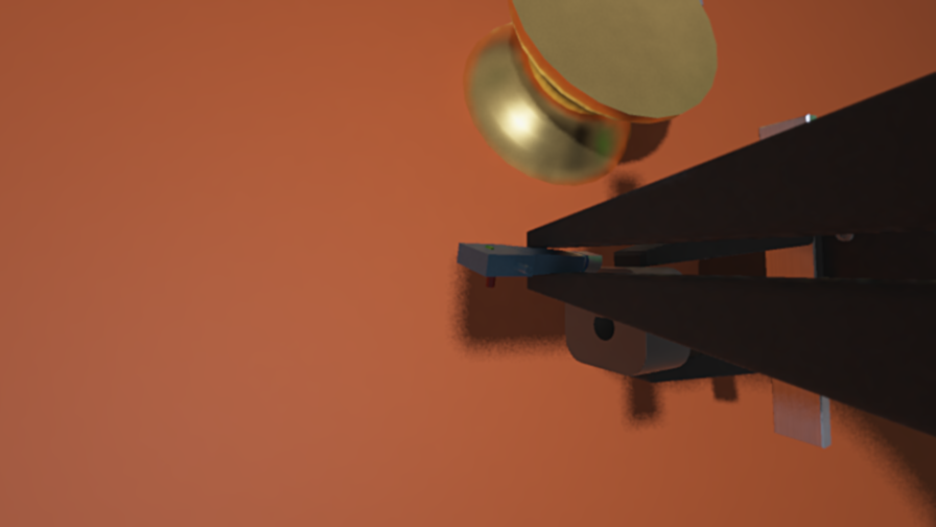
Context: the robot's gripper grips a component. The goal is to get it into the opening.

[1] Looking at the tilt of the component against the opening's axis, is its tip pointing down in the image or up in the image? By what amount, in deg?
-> 1° down

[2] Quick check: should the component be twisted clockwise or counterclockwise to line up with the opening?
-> counterclockwise

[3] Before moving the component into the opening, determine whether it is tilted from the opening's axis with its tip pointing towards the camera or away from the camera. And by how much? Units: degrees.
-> 1° away
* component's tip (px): (593, 260)
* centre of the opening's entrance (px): (603, 326)
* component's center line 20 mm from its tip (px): (533, 259)
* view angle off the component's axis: 45°
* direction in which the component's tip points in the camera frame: [0.88, 0.01, 0.48]
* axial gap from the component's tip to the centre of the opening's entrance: 2 mm
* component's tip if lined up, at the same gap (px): (597, 327)
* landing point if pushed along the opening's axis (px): (599, 260)
